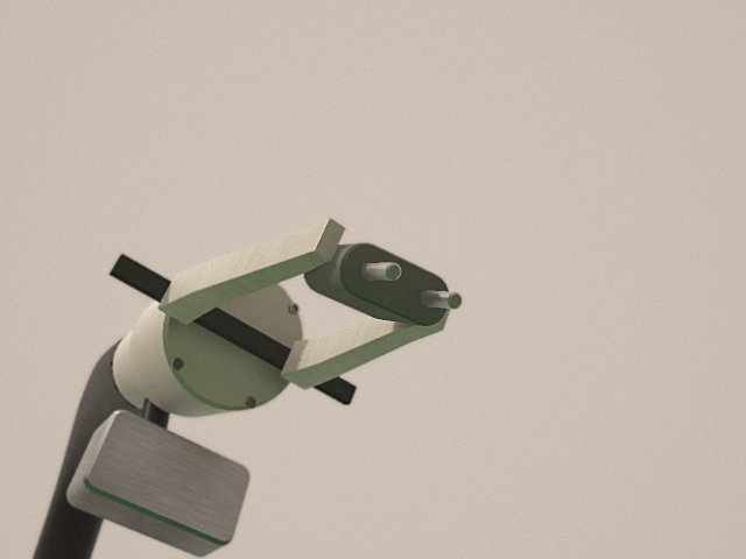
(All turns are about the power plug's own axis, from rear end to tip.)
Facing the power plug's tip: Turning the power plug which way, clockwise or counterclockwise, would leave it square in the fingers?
clockwise

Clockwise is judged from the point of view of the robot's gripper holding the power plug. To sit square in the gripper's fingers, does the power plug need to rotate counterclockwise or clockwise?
counterclockwise

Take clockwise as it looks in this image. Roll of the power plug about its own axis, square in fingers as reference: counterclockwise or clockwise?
counterclockwise

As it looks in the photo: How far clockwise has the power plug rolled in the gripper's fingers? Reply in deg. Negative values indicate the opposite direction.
-7.5
